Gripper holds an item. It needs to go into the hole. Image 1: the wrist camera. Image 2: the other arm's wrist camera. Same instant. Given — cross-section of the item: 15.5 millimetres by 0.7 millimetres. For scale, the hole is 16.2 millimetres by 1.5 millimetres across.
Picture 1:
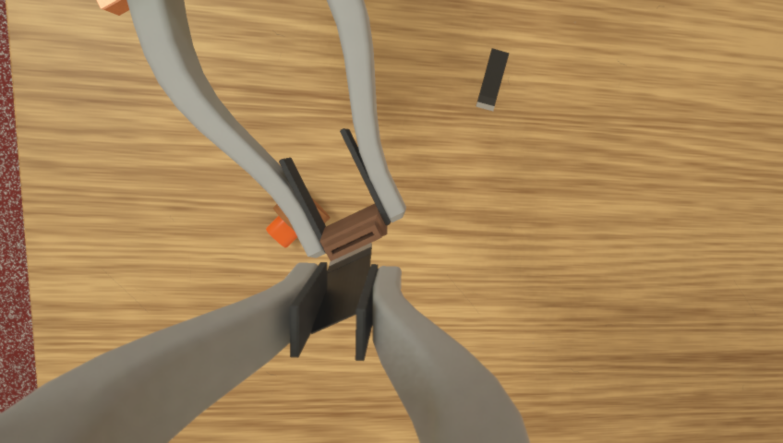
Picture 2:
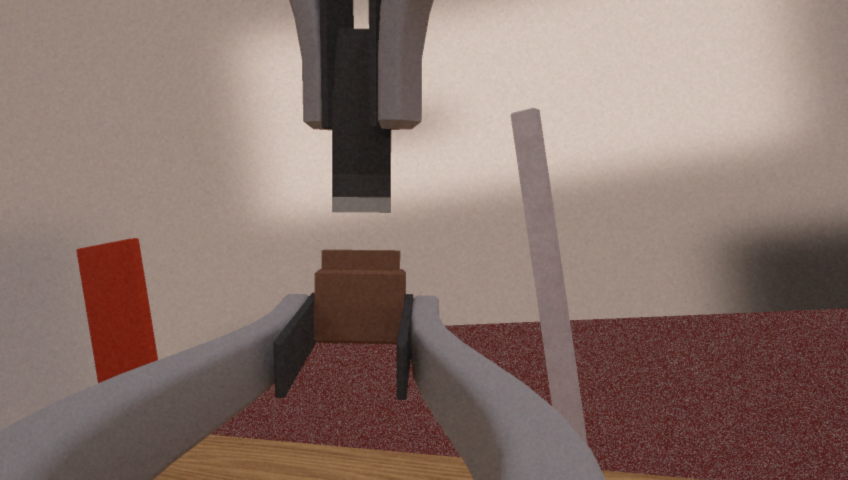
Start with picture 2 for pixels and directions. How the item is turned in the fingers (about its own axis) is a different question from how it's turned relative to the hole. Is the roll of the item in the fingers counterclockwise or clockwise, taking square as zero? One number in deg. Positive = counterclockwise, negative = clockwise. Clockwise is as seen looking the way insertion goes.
27
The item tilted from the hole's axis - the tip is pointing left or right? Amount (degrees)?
0°
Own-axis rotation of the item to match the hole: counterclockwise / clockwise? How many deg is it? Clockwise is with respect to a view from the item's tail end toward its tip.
0°
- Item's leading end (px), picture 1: (350, 253)
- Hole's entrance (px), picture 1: (352, 243)
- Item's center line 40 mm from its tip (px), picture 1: (341, 307)
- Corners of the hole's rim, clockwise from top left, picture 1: (330, 251), (372, 231), (374, 235), (332, 254)
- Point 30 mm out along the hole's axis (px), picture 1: (346, 277)
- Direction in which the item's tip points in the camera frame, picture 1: [-0.01, -0.30, 0.96]
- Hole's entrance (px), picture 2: (361, 250)
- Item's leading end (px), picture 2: (361, 212)
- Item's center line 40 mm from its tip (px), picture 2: (362, 59)
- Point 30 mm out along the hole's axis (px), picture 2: (362, 135)
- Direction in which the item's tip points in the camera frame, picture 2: [-0.01, 1.00, 0.02]
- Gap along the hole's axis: 9.9 mm
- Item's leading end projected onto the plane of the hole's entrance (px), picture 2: (361, 250)
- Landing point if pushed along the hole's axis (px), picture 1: (352, 243)
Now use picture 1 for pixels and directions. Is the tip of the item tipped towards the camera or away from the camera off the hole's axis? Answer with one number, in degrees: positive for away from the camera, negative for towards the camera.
0
